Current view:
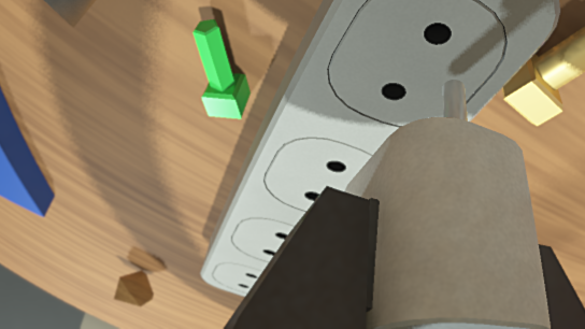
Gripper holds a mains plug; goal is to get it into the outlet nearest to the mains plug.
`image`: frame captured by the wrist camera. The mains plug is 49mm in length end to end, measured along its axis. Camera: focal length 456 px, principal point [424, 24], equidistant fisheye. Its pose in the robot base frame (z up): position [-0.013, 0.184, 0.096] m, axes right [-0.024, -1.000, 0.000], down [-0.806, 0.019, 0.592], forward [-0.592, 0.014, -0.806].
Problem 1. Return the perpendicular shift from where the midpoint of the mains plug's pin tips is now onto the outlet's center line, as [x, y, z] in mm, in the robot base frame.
[6.1, 2.9, 0.0]
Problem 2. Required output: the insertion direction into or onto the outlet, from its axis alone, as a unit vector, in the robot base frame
[0.00, 0.00, -1.00]
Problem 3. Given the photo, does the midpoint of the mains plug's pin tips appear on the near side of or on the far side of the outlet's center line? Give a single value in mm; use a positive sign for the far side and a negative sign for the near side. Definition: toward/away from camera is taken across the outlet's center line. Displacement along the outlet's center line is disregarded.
+6
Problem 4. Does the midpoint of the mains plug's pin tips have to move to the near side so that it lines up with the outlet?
yes
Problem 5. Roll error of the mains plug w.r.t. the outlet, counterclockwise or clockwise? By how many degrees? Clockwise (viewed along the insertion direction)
0 deg
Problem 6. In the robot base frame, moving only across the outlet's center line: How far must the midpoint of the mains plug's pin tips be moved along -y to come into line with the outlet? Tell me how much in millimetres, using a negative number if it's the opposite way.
-3
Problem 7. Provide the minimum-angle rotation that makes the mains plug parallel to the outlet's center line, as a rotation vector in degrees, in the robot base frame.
[0, 0, 0]
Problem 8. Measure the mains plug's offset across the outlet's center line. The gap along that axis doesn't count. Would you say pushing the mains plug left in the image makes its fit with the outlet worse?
No
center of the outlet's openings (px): [414, 64]
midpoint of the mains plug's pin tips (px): [428, 114]
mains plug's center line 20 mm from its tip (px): [429, 195]
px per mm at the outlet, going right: 4.7
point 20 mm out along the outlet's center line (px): [412, 136]
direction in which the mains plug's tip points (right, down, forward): [0.00, -0.59, 0.81]
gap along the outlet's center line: 9 mm
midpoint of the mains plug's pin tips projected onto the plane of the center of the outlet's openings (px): [428, 84]
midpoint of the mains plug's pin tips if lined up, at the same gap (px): [413, 93]
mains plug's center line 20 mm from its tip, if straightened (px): [429, 195]
